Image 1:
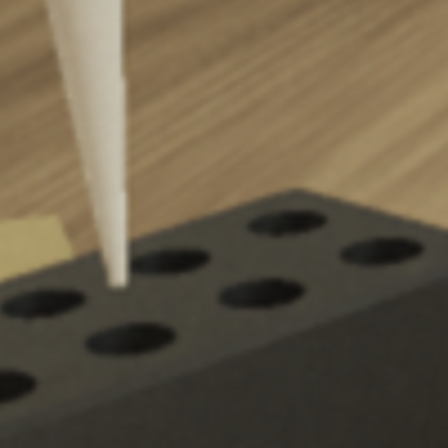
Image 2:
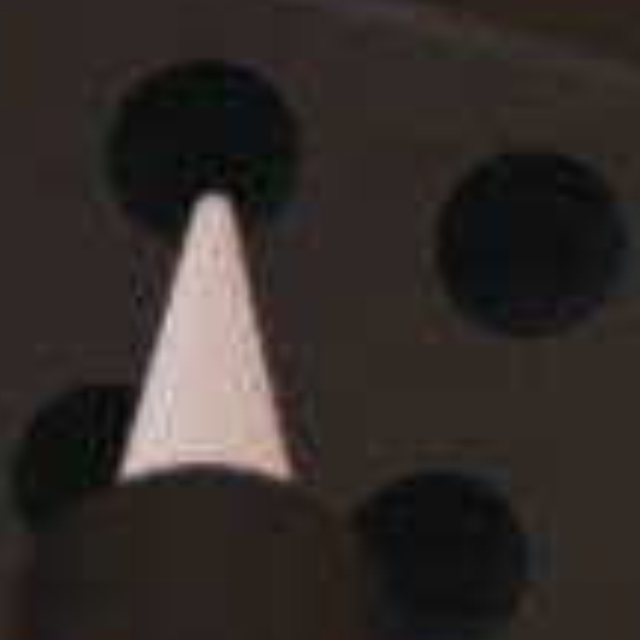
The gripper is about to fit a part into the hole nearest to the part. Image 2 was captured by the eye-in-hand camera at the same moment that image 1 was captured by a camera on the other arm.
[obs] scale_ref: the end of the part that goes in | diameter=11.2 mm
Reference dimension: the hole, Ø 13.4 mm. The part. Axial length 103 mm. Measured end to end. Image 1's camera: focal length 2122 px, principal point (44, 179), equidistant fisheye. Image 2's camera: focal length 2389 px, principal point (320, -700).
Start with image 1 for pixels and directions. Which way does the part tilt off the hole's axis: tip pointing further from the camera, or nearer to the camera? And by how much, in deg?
0 degrees
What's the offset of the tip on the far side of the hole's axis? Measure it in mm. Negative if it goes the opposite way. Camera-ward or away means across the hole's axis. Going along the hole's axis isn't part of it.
-0.3
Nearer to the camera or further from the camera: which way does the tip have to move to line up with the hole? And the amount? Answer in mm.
0.3 mm further
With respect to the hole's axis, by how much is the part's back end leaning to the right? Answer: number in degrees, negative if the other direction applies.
0
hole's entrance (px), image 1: (130, 339)
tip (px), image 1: (118, 282)
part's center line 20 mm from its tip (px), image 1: (101, 146)
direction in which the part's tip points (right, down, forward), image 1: [0.12, 0.95, 0.27]
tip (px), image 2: (213, 213)
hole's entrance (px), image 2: (203, 154)
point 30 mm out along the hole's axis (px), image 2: (194, 366)
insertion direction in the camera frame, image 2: [-0.03, -0.04, 1.00]
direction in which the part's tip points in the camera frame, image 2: [-0.03, -0.04, 1.00]
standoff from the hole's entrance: 8.8 mm
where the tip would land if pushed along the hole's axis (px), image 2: (215, 159)
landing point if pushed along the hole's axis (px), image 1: (125, 341)
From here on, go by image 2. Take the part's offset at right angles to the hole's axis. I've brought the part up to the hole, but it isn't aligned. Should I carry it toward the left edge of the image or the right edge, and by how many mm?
The left edge, 0.8 mm
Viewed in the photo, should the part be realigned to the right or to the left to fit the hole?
Left
